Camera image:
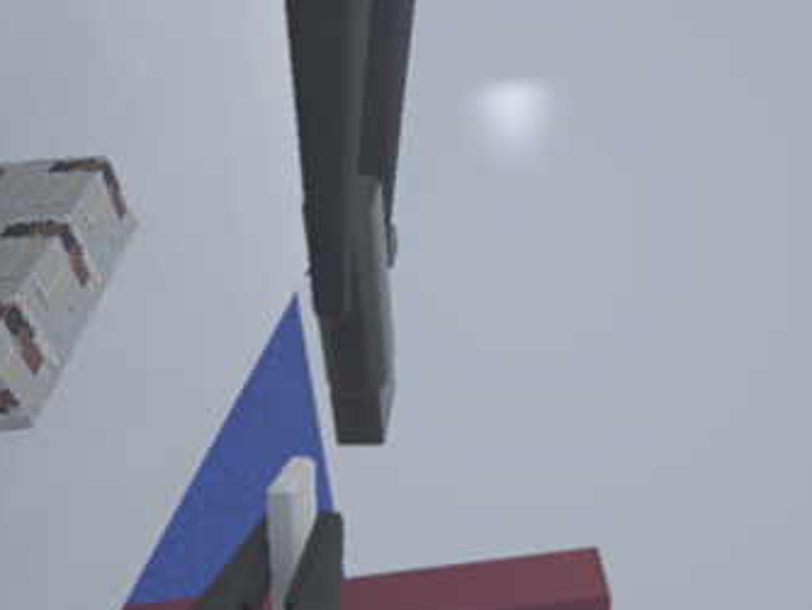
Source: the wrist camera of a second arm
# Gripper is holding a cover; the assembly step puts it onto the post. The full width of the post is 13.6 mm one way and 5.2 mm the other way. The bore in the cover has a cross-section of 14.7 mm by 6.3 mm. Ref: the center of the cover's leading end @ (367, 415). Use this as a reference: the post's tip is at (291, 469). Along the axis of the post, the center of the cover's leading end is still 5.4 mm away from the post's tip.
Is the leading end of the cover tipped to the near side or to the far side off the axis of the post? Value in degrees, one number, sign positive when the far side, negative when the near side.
21

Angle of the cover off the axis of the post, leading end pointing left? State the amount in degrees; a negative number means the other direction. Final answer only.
-5

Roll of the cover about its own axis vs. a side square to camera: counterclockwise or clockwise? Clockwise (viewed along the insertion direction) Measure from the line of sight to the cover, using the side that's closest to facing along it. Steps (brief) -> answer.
Across its leading end, its midline runs from (344, 415) to (391, 414)
Square to the camera, that would run from (344, 418) to (391, 411)
So it's rolled about 14° clockwise
=> clockwise

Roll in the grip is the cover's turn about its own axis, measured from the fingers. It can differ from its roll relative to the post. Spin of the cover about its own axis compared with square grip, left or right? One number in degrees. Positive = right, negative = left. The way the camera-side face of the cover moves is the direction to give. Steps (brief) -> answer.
Across its leading end, its midline runs from (344, 415) to (391, 414)
Square in the fingers, that would run from (344, 415) to (391, 414)
So it's rolled about 0°
=> 0

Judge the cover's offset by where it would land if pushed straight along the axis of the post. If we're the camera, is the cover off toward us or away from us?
away from us

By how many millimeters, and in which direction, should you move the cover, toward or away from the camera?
10.3 mm toward the camera

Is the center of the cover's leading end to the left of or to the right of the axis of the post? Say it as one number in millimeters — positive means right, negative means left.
14.8

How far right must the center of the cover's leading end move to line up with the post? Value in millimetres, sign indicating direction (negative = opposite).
-14.8
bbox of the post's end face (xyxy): [276, 457, 305, 482]
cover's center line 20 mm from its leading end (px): (358, 335)
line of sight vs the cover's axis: 49 deg
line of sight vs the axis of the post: 66 deg
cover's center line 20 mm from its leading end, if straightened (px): (365, 319)
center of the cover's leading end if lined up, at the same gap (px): (290, 441)
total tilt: 22 deg
